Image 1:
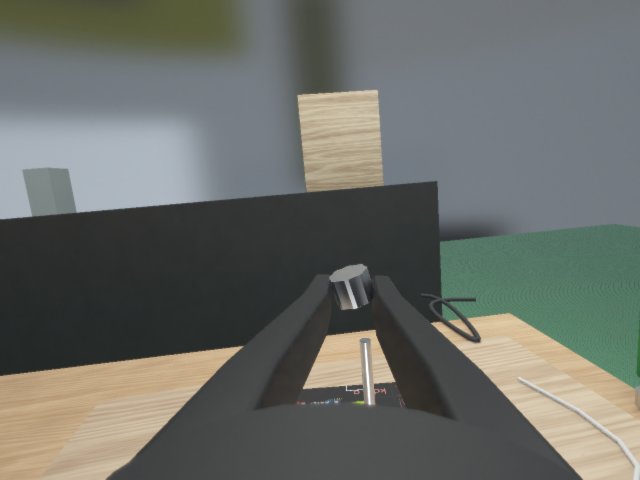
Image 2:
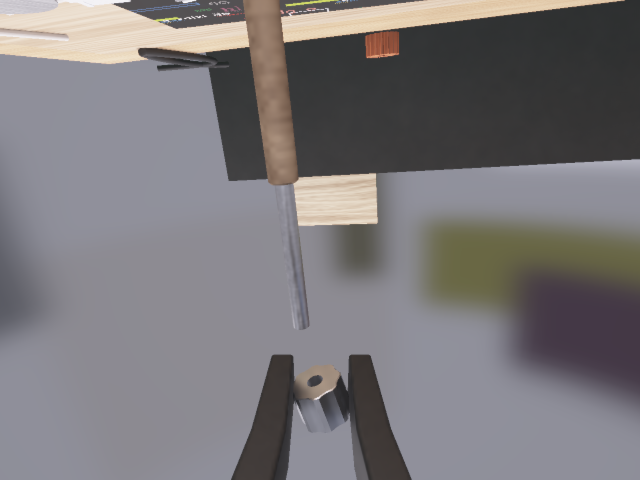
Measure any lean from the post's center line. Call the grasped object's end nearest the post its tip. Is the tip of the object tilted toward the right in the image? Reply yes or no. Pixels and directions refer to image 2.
no

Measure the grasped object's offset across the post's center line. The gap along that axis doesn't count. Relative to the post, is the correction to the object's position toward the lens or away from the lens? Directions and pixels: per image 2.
Away from the lens

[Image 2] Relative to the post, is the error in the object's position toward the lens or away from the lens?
Toward the lens

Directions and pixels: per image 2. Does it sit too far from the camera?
No.

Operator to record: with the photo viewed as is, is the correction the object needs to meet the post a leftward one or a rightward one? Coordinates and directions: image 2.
Leftward

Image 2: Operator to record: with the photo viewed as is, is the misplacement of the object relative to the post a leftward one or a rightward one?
Rightward

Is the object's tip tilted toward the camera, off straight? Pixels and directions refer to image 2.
No.

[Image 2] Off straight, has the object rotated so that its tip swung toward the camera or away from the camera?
Away from the camera

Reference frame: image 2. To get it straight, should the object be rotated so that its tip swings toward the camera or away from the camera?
Toward the camera
